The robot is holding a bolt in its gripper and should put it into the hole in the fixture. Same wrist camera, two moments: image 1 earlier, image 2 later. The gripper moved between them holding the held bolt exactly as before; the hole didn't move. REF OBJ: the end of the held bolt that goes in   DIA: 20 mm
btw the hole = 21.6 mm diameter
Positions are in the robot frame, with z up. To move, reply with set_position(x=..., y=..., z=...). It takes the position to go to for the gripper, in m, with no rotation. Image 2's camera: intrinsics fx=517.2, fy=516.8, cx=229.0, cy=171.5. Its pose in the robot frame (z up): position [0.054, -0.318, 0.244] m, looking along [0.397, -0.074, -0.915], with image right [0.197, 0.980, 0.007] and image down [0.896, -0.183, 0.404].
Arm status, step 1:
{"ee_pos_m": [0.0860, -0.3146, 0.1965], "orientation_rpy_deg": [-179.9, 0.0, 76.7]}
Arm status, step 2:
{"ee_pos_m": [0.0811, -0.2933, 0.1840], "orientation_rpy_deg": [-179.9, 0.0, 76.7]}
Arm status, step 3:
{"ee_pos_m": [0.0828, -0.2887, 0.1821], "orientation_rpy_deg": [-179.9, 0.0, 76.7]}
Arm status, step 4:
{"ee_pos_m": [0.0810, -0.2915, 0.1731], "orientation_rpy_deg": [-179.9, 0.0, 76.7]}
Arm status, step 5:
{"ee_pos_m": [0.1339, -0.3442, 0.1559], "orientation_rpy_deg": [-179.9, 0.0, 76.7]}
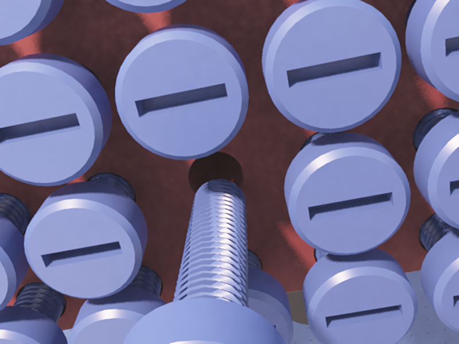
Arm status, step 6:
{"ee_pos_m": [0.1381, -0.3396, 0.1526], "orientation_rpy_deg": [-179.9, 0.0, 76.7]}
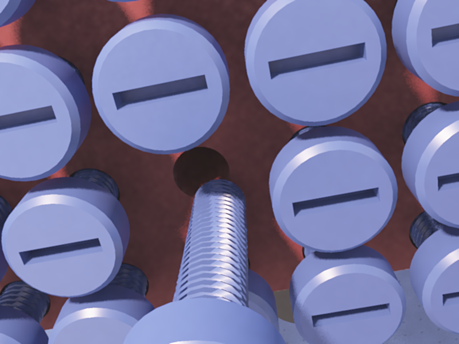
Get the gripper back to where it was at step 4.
set_position(x=0.0810, y=-0.2915, z=0.1731)
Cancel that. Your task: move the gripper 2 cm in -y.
set_position(x=0.1381, y=-0.3596, z=0.1526)
